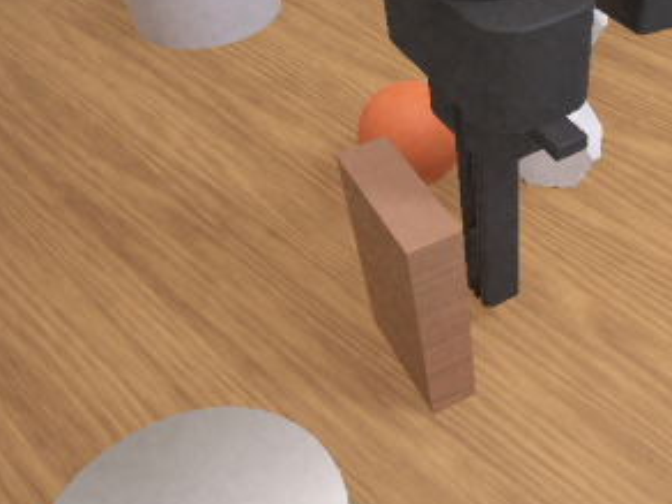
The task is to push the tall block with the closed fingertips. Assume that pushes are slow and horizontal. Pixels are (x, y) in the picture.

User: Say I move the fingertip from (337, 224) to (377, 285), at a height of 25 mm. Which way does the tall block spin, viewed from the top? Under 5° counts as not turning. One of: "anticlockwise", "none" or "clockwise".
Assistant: none
